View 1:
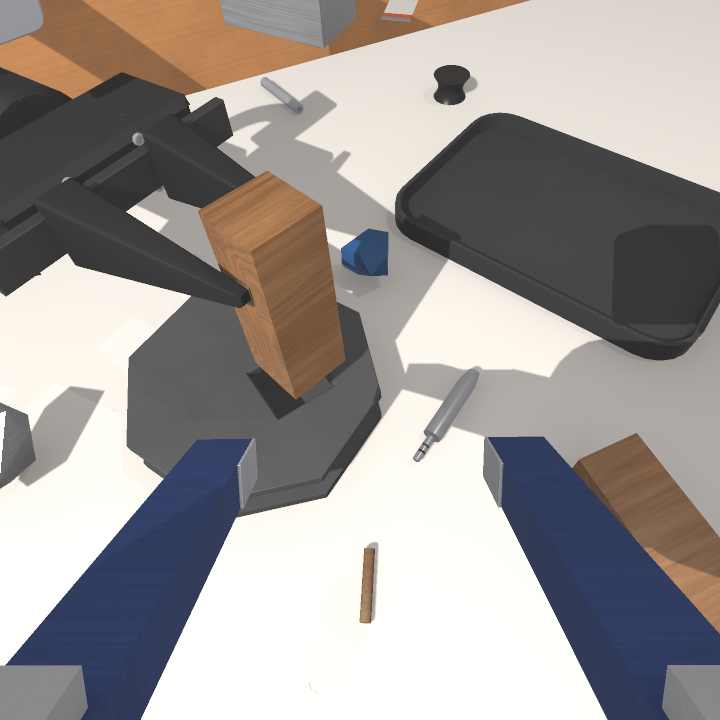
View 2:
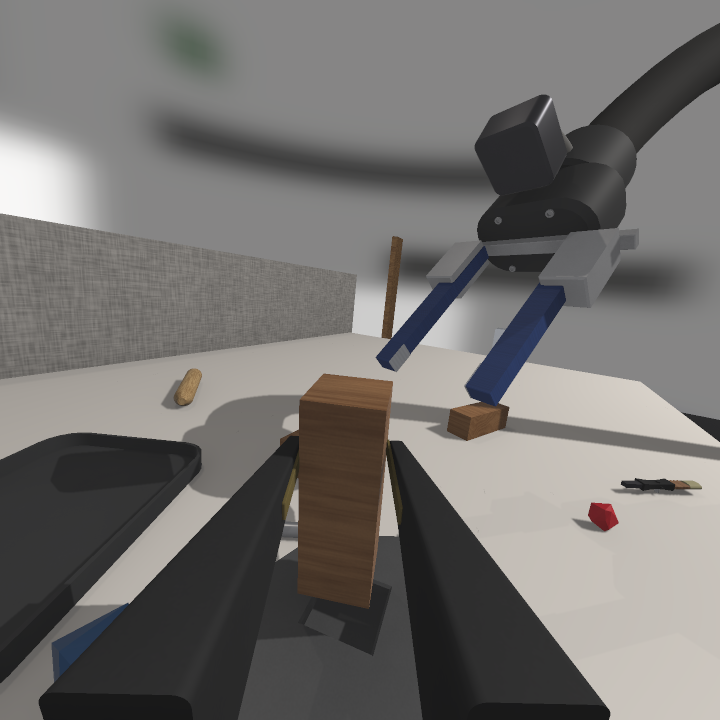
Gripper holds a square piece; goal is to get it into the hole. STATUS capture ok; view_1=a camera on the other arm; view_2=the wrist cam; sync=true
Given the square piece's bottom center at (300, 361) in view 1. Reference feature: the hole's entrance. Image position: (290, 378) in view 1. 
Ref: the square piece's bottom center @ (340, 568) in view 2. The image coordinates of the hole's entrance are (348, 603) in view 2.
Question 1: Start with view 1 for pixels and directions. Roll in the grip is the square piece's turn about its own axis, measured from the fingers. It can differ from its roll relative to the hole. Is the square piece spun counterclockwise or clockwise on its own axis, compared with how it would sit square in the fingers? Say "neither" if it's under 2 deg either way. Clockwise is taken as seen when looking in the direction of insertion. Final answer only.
Clockwise

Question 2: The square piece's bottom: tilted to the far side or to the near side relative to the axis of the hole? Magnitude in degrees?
4 deg to the near side

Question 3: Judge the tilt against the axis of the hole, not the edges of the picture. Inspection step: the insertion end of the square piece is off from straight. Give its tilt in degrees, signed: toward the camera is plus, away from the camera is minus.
4°

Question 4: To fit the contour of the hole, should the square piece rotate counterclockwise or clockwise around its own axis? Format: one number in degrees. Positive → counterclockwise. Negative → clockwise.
-9

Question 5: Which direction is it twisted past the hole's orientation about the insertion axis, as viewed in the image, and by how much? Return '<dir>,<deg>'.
counterclockwise,9

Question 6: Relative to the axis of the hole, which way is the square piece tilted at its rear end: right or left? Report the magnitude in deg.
1 deg left

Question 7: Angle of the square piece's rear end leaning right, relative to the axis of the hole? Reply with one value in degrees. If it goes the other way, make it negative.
-1

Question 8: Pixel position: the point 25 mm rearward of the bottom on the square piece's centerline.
(290, 323)

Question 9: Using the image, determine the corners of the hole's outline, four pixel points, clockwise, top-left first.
(247, 372), (300, 341), (334, 384), (278, 417)

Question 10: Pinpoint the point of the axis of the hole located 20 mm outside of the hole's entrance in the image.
(283, 353)

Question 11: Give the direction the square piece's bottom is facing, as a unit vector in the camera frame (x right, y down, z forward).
[0.07, 0.59, 0.80]

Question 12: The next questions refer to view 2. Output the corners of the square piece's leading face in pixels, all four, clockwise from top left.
(318, 536), (377, 548), (368, 609), (297, 593)

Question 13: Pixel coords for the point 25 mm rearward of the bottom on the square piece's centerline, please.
(343, 519)

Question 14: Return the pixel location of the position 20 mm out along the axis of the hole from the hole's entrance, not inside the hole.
(352, 562)

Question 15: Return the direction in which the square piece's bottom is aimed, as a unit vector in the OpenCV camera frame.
[-0.06, 0.96, 0.27]

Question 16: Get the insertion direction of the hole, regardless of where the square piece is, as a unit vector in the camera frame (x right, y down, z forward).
[-0.09, 0.97, 0.21]

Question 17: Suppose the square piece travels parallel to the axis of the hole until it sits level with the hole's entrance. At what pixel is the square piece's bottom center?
(338, 593)

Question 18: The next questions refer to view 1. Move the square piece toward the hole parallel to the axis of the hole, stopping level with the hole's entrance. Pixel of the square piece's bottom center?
(303, 376)
